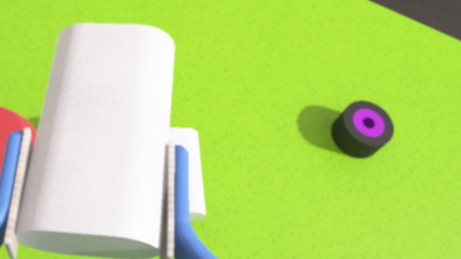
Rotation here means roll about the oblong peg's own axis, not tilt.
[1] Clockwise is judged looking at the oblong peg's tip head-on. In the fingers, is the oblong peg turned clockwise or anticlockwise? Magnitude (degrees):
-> clockwise, 10.0°
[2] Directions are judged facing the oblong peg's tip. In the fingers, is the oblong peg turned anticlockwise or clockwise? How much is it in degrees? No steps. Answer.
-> clockwise, 10.0°
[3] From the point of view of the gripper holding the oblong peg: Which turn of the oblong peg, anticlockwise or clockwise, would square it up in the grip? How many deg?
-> clockwise, 10.0°
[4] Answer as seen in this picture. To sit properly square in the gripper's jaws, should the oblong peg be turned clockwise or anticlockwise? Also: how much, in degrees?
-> clockwise, 10.0°
